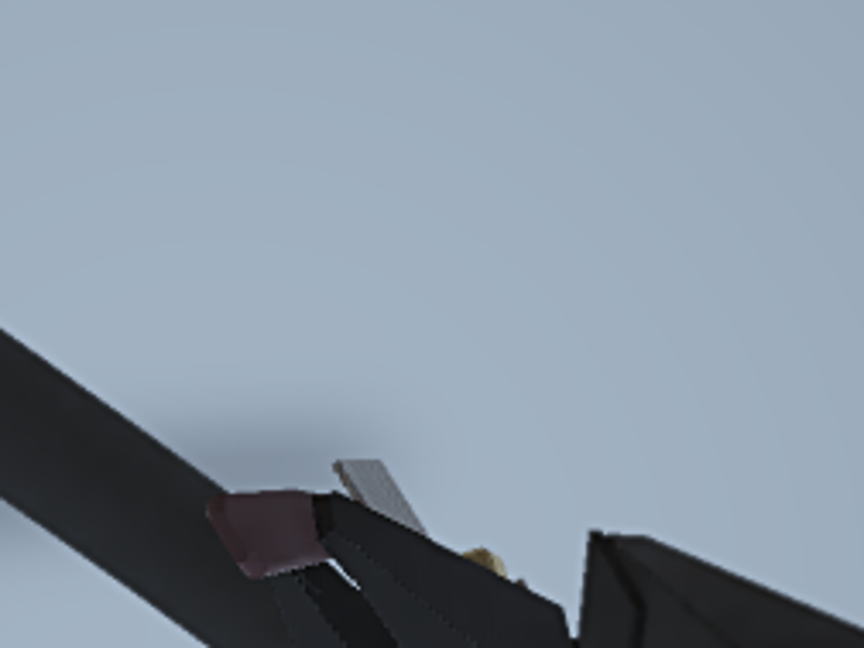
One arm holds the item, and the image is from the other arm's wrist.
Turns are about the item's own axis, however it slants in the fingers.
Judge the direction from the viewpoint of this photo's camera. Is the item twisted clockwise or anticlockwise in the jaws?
Anticlockwise

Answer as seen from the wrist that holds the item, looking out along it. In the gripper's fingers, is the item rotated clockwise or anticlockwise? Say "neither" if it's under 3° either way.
Clockwise

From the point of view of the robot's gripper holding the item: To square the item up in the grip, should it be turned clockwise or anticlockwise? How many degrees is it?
14° anticlockwise
